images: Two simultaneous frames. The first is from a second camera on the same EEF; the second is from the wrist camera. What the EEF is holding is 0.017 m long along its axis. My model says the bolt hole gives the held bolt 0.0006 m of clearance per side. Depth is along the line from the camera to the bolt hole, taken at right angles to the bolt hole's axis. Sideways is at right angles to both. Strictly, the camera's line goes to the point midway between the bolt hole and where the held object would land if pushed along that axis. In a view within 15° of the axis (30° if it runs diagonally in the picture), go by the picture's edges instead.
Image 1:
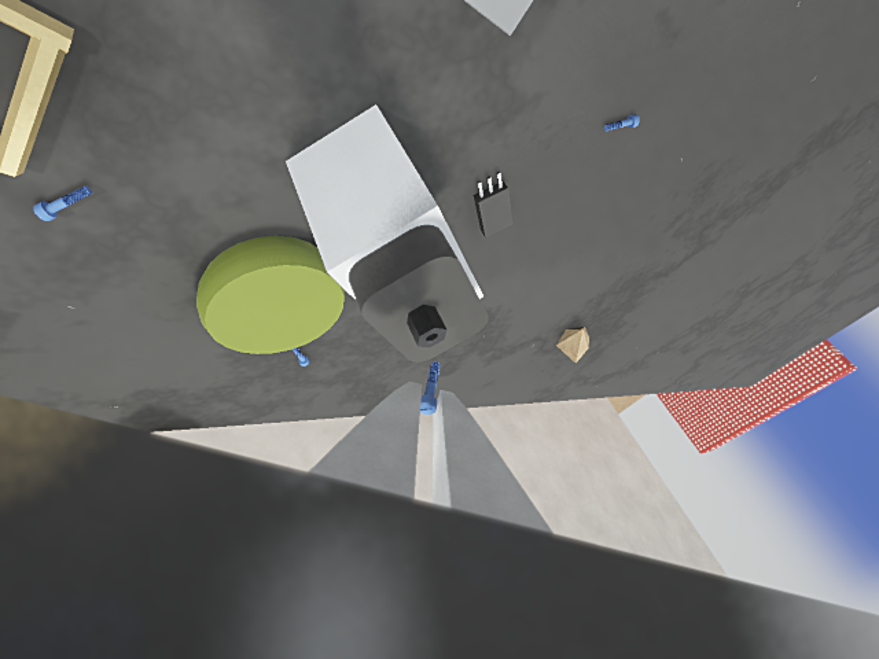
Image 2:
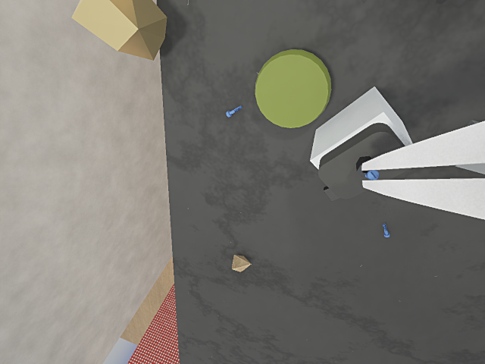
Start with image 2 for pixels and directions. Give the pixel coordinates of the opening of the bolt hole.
x=366, y=170
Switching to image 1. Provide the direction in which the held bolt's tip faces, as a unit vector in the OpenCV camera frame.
[0.15, -0.68, 0.72]
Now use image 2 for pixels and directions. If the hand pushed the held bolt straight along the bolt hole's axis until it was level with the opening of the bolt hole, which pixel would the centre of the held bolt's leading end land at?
x=366, y=166
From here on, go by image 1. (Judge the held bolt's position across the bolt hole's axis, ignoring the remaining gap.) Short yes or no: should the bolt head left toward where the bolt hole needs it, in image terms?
No
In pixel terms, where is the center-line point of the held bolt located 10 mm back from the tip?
x=430, y=389
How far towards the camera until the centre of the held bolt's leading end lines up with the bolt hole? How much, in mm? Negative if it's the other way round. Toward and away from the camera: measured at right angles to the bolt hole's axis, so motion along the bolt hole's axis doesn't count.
-1.5
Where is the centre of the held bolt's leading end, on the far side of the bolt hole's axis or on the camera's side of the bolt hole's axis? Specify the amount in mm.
1.5 mm to the camera's side
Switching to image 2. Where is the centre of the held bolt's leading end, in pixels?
x=367, y=175
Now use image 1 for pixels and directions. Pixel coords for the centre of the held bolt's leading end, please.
x=435, y=364
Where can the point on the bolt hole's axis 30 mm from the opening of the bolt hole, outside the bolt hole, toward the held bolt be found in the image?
x=471, y=417
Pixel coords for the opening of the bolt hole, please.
x=432, y=338
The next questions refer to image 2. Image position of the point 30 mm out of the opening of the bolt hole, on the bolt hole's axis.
x=370, y=199
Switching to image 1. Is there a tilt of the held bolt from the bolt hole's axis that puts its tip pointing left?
No
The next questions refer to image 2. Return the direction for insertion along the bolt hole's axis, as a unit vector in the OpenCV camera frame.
[0.30, -0.57, 0.77]
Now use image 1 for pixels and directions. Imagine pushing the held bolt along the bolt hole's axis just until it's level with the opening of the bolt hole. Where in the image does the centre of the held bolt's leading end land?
x=423, y=339
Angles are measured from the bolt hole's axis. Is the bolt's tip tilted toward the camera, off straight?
No.
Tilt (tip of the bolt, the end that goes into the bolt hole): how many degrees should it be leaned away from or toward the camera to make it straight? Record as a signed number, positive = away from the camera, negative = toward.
-21°
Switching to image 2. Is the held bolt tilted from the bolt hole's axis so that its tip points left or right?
Left
